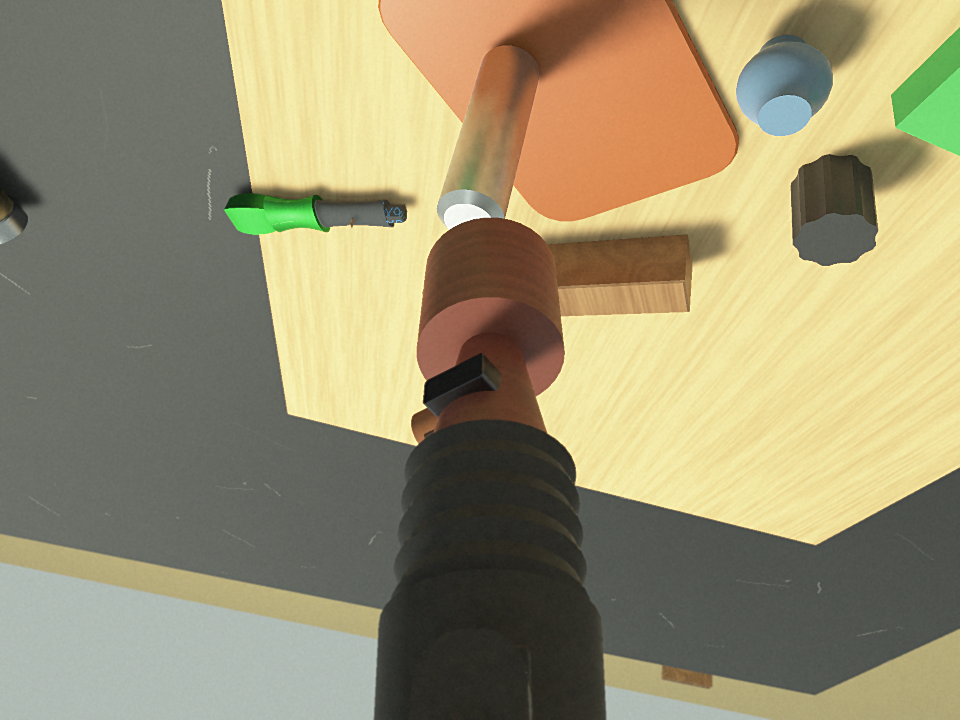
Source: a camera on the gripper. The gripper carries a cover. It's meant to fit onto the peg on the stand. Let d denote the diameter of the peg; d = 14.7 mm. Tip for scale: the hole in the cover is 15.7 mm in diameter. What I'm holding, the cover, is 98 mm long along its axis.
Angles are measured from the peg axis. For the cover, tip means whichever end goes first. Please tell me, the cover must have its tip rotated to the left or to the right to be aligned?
To the right.
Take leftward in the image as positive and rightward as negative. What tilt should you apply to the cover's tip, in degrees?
-7°
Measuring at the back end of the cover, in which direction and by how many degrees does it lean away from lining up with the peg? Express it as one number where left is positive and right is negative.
-7°
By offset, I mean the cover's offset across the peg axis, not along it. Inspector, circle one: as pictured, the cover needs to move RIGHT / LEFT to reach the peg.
Left
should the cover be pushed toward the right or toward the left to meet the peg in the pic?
toward the left
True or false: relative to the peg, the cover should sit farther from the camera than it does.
True
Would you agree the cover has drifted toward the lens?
Yes
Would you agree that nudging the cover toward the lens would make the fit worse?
Yes
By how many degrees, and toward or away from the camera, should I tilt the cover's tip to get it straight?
18 degrees, toward the camera.
